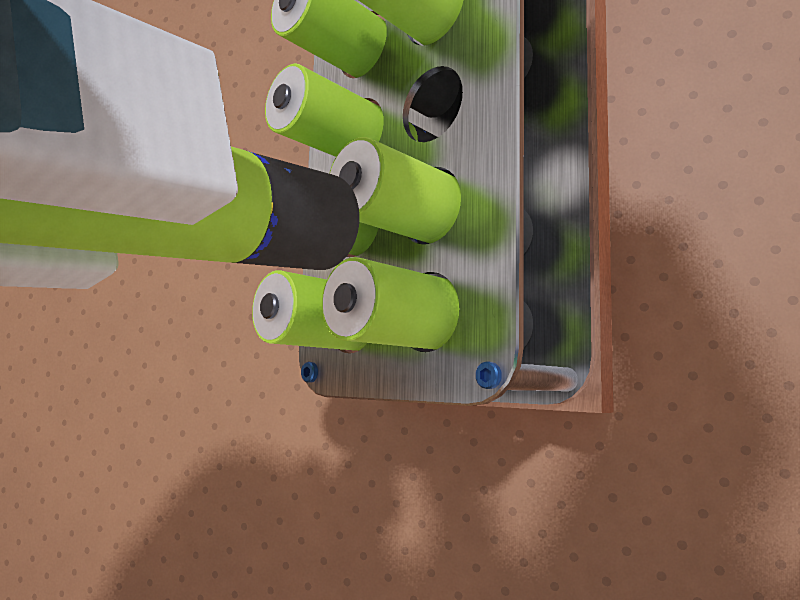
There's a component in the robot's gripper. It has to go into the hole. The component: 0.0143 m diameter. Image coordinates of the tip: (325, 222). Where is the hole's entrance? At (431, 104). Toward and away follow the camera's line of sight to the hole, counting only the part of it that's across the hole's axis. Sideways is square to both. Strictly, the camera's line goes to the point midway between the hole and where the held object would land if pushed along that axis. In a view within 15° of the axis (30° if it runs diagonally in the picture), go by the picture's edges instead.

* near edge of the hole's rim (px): (458, 113)
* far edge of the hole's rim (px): (406, 96)
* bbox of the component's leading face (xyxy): [292, 174, 361, 270]
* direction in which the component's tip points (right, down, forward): [0.60, 0.02, 0.80]
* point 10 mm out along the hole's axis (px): (398, 85)
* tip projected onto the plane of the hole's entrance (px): (454, 259)
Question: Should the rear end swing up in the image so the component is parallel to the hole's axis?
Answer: yes
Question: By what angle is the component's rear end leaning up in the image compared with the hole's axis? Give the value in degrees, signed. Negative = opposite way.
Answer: -2.9
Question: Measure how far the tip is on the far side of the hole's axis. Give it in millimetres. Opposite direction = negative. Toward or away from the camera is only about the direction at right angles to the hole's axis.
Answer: -22.3
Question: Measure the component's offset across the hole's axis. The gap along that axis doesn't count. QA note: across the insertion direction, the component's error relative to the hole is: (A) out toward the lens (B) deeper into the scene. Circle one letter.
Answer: A
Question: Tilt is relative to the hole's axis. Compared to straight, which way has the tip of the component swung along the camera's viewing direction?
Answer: Away from the camera
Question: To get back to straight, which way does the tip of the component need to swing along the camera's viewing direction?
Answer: Toward the camera
